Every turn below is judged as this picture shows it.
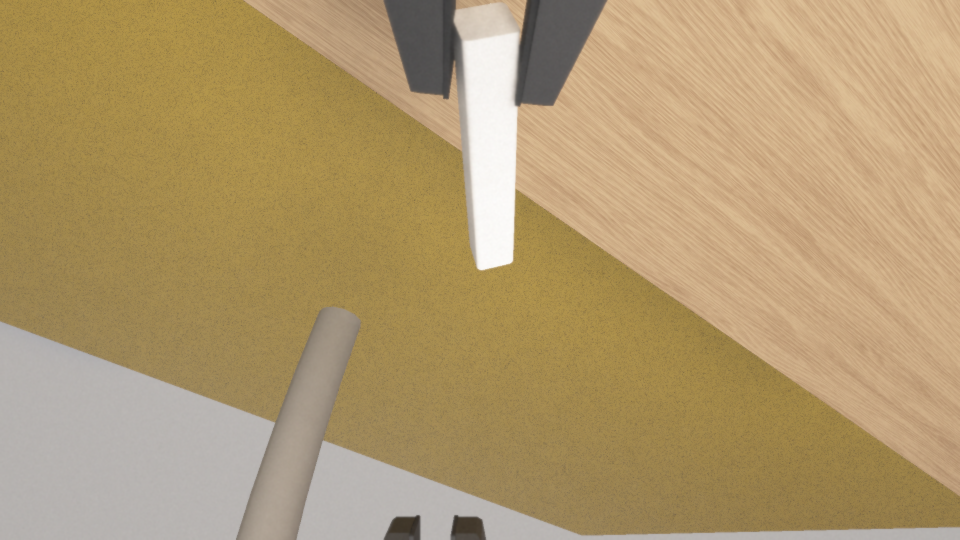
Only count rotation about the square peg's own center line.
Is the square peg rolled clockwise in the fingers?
No
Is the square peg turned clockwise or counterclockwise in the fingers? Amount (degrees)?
Counterclockwise, 18 degrees
